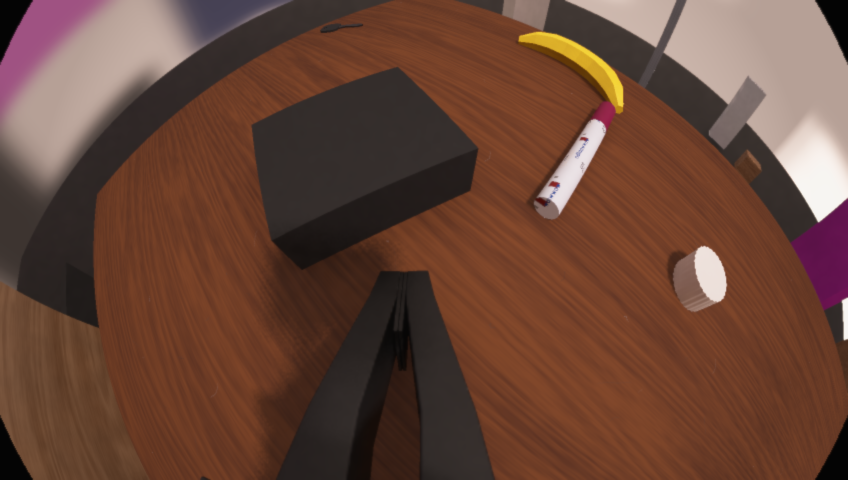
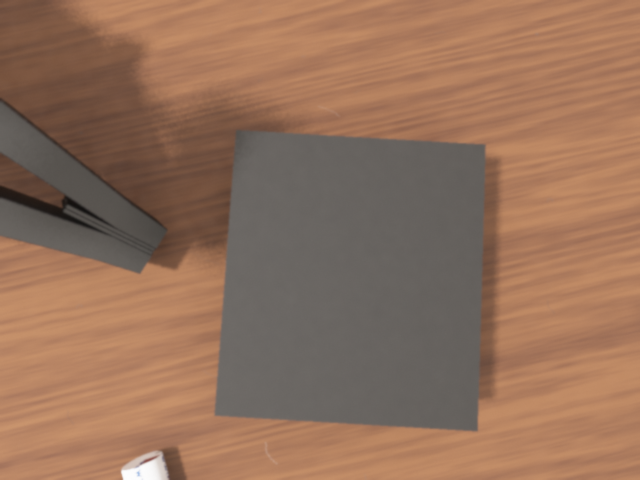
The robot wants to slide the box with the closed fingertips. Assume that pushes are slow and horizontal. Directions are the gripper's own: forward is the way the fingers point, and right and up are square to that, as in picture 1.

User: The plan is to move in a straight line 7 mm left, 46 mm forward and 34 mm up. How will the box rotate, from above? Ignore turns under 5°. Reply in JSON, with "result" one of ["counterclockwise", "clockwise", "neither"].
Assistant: {"result": "counterclockwise"}
